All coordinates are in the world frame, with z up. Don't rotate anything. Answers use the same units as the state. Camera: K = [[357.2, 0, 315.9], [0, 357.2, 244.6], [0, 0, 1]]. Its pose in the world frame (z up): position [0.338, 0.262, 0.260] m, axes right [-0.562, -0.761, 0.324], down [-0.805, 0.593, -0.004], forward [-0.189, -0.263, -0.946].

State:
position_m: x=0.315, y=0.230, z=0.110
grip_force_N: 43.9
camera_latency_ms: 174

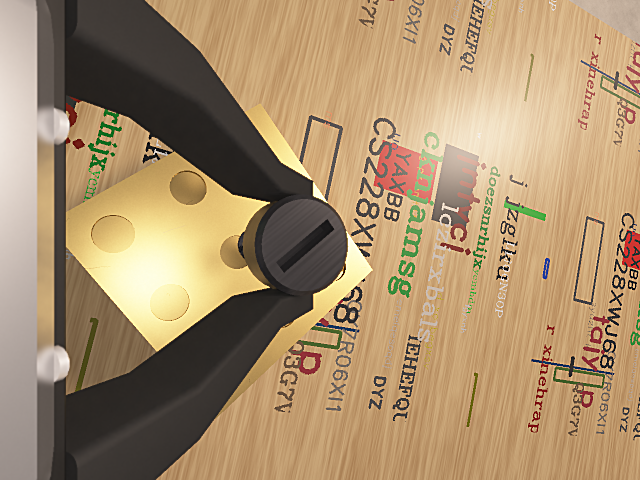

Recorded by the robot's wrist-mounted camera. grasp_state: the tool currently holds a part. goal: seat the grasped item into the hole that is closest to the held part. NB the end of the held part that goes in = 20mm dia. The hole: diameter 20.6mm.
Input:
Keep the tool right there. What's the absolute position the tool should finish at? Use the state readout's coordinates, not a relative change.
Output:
x=0.315, y=0.230, z=0.110

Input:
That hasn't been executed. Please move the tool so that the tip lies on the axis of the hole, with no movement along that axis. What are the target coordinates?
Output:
x=0.316, y=0.234, z=0.111
